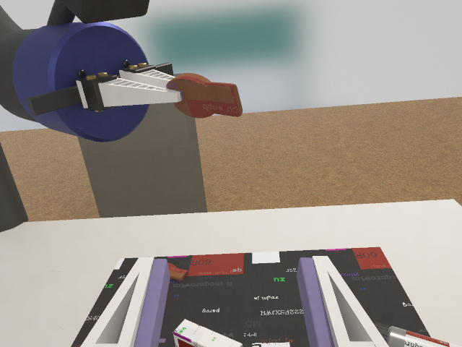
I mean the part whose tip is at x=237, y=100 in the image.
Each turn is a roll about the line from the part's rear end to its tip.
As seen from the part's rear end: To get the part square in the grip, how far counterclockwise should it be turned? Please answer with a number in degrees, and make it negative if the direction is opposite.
+14
